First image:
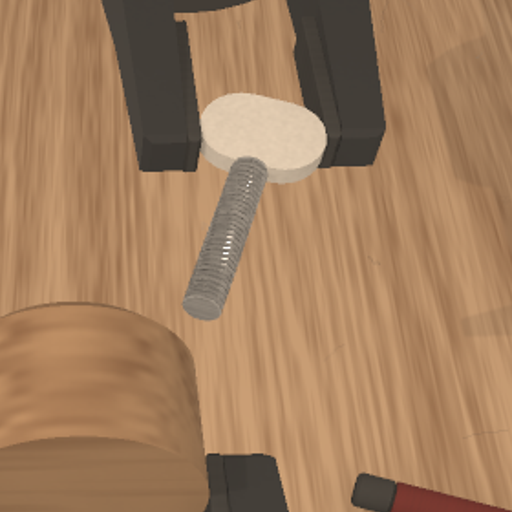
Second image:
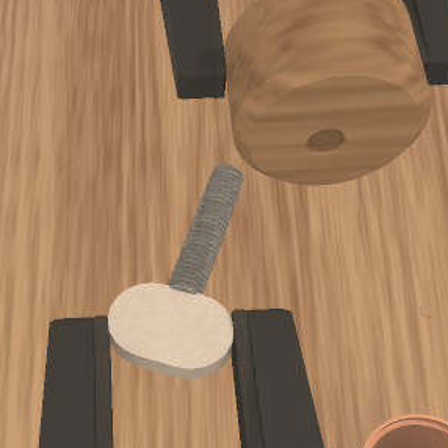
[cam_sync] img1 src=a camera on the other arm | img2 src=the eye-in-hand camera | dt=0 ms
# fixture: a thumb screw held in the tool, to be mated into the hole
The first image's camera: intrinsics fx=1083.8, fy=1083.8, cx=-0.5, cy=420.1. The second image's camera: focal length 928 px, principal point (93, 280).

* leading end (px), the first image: (201, 309)
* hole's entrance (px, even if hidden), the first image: (73, 374)
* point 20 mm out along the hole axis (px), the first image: (67, 244)
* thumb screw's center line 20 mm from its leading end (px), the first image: (244, 184)
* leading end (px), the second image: (228, 174)
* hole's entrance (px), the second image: (326, 142)
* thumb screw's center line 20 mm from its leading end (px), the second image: (188, 281)
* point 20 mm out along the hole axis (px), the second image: (347, 253)
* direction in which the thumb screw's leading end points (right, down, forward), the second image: [0.35, -0.78, 0.52]
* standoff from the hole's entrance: 7.2 mm
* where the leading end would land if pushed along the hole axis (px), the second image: (224, 136)
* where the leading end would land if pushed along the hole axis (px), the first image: (207, 358)
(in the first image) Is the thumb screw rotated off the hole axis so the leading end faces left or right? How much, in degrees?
left, 21 deg
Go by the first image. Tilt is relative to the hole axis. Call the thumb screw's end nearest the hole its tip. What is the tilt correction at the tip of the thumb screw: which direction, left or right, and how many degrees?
Right, 21°
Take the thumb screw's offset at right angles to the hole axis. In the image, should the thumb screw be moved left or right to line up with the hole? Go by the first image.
Left
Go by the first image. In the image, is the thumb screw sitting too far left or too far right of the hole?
Right
